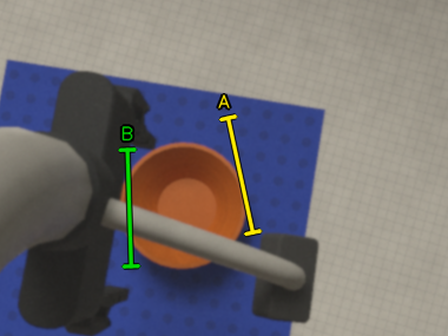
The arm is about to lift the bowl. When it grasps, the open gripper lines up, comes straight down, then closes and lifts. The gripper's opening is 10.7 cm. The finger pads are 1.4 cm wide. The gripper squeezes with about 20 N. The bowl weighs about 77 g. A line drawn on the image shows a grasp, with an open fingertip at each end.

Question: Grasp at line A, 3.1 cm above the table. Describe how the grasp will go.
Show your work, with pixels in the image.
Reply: Open fingertips: (228, 118) and (252, 232)
Way in: clear.
The fingers overlap it by 0.7 cm from their tips.
They only catch its edge, so the first finger pushes it aside.
Answer: A finger catches its edge, and pushes it aside.
